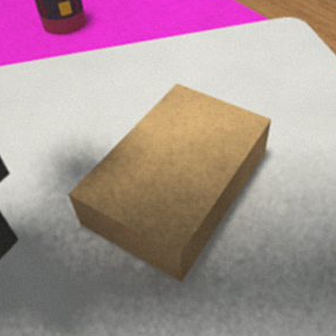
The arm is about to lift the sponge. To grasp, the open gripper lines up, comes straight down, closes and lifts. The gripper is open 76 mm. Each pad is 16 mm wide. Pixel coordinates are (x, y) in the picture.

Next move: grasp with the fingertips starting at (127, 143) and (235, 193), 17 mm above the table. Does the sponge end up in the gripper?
Yes
